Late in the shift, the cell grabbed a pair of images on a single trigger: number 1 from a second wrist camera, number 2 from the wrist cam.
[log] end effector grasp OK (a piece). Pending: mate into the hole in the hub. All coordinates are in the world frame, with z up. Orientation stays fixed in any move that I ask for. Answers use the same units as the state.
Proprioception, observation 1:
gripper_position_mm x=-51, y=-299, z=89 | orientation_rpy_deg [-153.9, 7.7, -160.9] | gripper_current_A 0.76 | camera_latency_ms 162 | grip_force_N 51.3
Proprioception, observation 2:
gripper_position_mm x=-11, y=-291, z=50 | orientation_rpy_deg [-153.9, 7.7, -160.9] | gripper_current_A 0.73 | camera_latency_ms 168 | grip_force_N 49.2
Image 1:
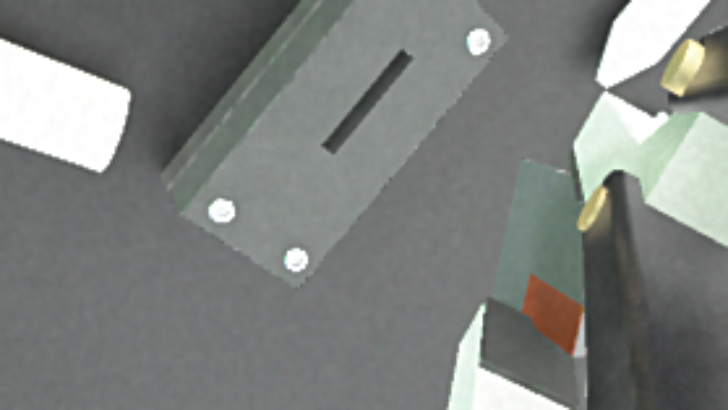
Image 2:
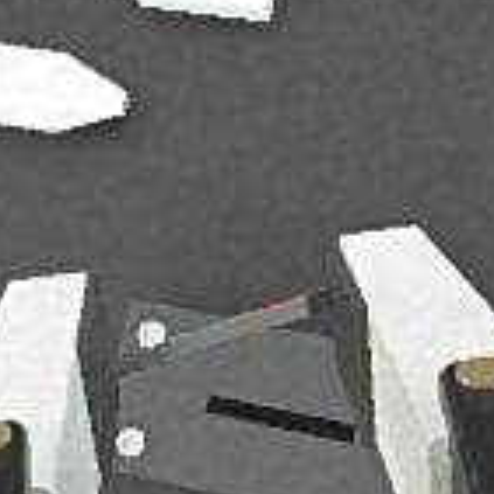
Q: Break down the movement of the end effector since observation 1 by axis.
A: x=40, y=8, z=-39

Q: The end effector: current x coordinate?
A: -11 mm

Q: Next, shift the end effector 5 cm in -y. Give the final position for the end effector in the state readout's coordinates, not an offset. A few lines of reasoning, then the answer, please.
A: Now at x=-11, y=-291, z=50
Move by x=0, y=-50, z=0
x: -11 + 0 = -11
y: -291 - 50 = -341
z: 50 + 0 = 50
=> x=-11, y=-341, z=50
